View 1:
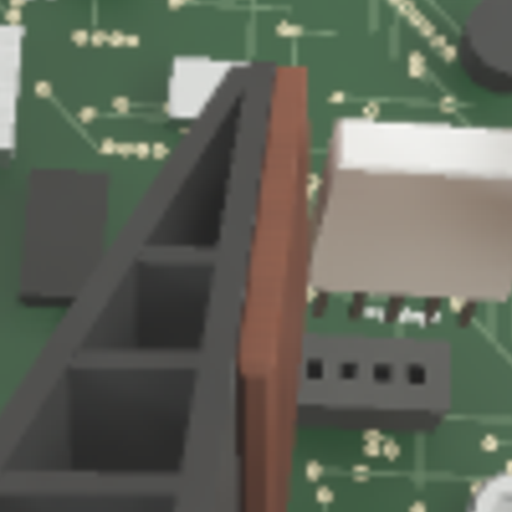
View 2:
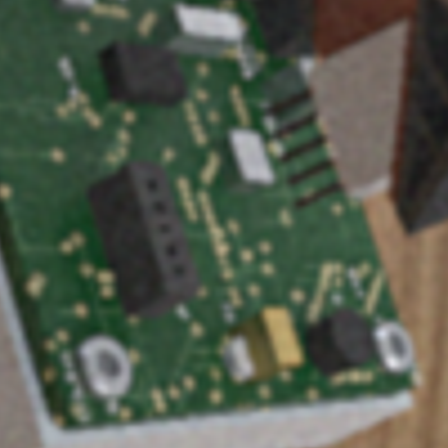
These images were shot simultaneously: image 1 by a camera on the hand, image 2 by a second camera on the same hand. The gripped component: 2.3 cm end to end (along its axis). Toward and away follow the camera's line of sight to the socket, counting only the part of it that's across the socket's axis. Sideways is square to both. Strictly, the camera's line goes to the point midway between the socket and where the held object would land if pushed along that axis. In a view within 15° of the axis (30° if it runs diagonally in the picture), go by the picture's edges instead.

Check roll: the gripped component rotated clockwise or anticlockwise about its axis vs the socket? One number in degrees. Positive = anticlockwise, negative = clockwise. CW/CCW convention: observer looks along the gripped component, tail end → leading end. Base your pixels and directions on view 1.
0
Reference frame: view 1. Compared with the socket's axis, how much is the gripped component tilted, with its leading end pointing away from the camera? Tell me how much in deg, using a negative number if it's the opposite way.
-12
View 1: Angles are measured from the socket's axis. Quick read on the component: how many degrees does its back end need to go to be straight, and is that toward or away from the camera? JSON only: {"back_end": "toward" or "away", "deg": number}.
{"back_end": "toward", "deg": 12}
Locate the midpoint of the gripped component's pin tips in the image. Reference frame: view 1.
[390, 317]
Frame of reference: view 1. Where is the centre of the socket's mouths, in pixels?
[349, 371]
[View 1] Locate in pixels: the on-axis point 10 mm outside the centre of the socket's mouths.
[367, 337]
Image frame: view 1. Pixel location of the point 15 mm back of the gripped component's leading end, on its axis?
[425, 209]
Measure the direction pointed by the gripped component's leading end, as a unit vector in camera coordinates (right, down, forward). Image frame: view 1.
[-0.18, 0.62, 0.76]
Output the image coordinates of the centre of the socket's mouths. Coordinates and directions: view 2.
[165, 227]
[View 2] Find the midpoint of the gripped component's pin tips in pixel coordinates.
[280, 160]
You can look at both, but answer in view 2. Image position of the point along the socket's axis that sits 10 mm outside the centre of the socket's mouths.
[227, 190]
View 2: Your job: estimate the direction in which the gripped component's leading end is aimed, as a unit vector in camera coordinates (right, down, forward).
[-0.86, 0.33, 0.39]
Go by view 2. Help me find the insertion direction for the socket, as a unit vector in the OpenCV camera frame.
[-0.75, 0.32, 0.58]
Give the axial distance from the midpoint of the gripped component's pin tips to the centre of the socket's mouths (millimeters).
19 mm
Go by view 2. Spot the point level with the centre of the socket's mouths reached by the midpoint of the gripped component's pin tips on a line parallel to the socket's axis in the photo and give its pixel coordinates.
[161, 231]
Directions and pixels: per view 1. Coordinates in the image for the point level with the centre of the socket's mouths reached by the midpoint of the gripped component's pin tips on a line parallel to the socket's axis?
[354, 381]
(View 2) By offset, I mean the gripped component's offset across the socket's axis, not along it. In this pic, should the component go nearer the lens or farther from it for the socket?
Farther
